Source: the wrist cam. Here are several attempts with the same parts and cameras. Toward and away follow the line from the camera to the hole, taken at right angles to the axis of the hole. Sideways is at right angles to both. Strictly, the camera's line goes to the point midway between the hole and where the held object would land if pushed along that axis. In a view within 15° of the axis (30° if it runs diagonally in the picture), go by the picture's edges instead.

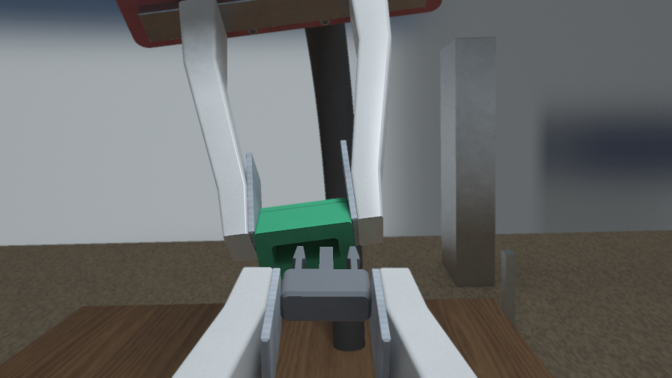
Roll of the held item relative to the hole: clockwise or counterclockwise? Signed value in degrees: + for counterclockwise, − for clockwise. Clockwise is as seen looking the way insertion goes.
-8
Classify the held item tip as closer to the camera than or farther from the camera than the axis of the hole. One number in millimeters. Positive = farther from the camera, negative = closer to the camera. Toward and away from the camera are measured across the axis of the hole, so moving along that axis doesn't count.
-0.8
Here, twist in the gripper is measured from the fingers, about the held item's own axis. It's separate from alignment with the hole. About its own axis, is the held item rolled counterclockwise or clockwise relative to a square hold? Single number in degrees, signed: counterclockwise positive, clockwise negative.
0
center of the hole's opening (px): x=306, y=252

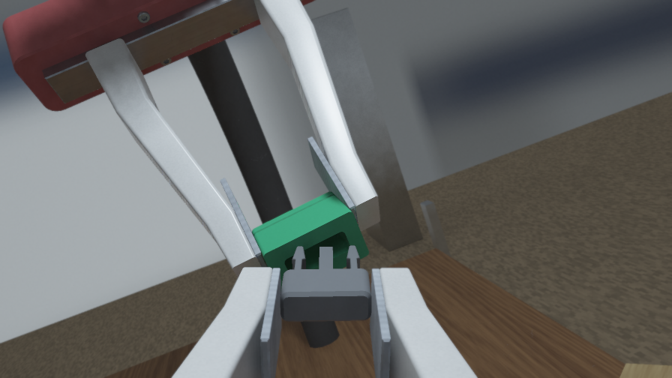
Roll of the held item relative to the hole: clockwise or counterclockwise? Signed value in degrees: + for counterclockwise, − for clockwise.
-21
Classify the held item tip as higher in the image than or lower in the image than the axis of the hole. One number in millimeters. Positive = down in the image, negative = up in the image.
-1.0
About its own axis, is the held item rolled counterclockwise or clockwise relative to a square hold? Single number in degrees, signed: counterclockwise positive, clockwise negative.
1
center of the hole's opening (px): x=317, y=254

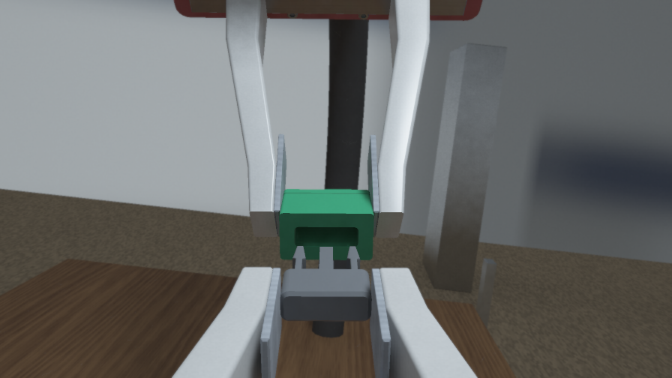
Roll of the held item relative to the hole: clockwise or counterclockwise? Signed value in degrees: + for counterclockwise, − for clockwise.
0
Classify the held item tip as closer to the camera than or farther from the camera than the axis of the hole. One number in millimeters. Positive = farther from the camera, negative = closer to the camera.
0.0
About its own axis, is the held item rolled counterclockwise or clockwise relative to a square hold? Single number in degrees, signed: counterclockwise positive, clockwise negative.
0
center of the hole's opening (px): x=326, y=237

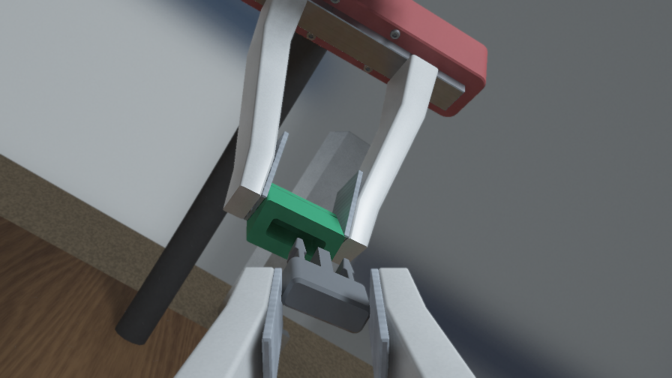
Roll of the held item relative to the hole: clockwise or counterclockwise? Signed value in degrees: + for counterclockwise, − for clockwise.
2
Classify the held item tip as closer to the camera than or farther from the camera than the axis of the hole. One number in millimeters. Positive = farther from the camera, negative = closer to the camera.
-2.3
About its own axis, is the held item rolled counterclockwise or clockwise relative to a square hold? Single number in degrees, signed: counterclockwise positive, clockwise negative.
-27
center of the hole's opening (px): x=296, y=238

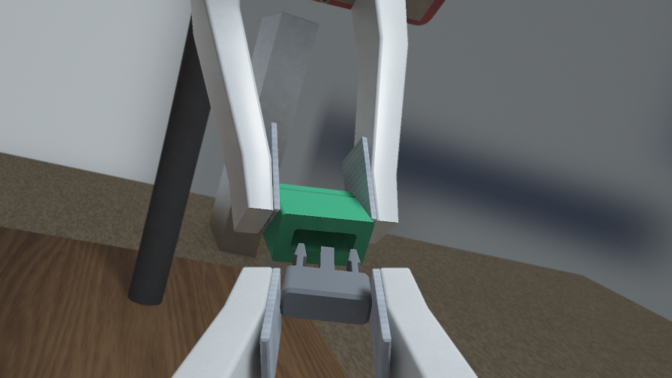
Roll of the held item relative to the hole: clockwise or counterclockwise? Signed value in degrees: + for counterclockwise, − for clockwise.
7
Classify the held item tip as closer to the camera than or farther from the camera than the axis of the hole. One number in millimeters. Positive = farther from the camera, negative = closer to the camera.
1.7
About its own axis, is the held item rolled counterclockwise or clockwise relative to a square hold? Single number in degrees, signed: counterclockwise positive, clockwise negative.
-7
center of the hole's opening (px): x=324, y=241

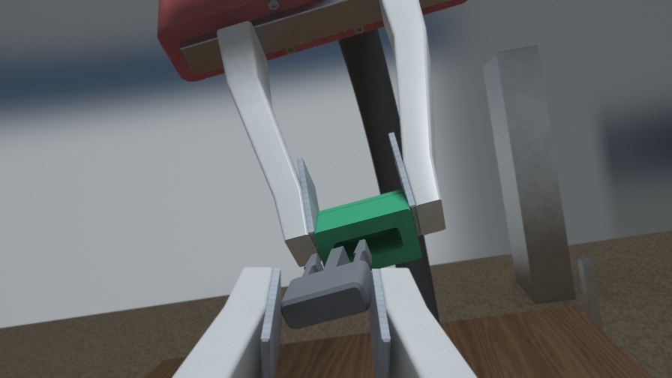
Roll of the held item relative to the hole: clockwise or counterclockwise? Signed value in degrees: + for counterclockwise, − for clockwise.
6
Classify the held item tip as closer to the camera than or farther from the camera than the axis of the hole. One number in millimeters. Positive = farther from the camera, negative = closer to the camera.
1.8
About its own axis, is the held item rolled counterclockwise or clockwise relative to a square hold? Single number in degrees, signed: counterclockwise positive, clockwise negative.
23
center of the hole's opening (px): x=368, y=245

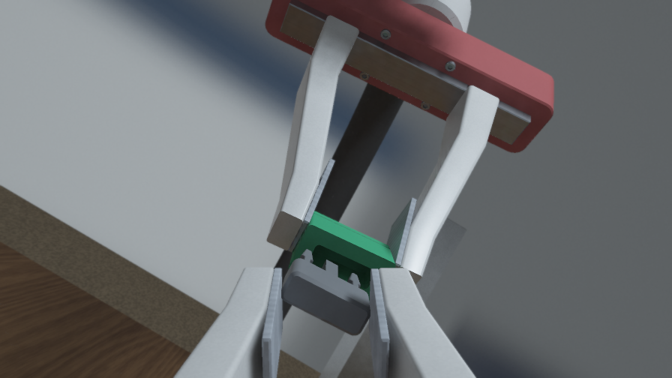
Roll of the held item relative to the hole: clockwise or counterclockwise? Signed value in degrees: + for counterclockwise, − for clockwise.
-3
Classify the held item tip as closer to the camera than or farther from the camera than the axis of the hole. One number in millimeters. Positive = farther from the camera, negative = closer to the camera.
-0.5
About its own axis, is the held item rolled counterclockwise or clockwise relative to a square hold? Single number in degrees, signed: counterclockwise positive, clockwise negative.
-28
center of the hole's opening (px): x=342, y=267

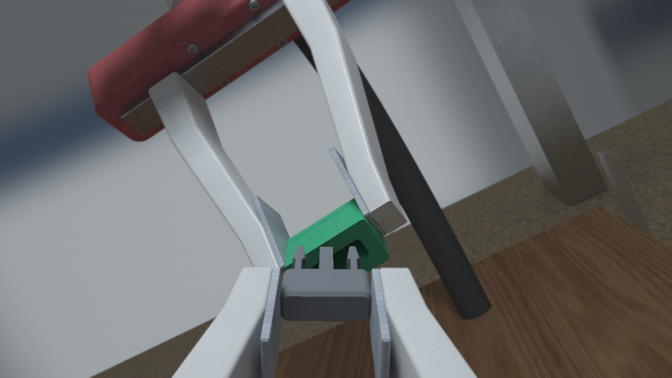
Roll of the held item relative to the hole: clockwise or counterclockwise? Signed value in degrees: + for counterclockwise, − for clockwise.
-34
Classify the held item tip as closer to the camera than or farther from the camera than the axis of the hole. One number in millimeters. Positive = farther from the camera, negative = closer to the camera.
-6.9
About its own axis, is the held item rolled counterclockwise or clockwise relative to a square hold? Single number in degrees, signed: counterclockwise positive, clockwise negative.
0
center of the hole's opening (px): x=337, y=263
